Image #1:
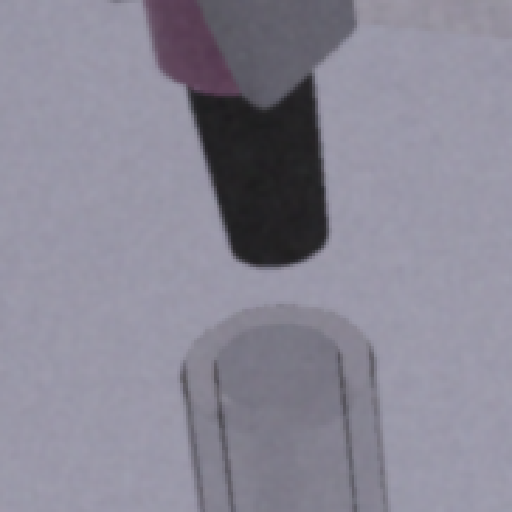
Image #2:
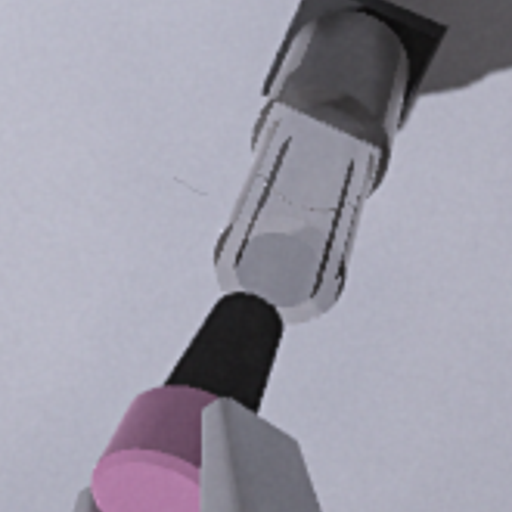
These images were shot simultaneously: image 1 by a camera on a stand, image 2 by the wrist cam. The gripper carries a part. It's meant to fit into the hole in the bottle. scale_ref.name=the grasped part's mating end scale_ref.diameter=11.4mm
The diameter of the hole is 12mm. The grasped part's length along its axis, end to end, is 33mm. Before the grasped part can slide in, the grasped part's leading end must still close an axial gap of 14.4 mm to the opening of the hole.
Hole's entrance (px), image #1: x=277, y=365
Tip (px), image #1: x=279, y=238
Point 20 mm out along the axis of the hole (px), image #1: x=258, y=200
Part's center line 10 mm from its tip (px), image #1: x=262, y=148
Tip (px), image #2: x=247, y=321
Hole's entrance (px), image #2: x=278, y=270
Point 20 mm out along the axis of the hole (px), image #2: x=247, y=357
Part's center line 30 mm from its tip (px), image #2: x=167, y=490
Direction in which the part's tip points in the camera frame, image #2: [0.34, -0.44, 0.83]
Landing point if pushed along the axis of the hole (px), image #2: x=269, y=261
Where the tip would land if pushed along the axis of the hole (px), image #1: x=292, y=357

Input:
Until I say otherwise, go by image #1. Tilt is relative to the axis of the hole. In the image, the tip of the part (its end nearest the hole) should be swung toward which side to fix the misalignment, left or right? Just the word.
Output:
left

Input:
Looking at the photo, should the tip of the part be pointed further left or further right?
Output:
It should be pointed further left.

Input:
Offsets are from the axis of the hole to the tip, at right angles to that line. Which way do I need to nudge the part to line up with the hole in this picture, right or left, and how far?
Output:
Left, 1.5 mm

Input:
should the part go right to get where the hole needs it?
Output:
no

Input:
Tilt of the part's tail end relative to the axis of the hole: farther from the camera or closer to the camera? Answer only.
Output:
Farther

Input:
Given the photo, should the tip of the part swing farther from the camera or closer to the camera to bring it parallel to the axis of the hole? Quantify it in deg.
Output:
Farther, 5°

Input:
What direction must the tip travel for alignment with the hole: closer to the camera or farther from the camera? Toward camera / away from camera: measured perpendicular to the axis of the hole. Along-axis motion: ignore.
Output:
Closer

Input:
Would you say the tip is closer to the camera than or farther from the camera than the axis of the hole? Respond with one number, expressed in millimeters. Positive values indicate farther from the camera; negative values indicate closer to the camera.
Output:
+1.0
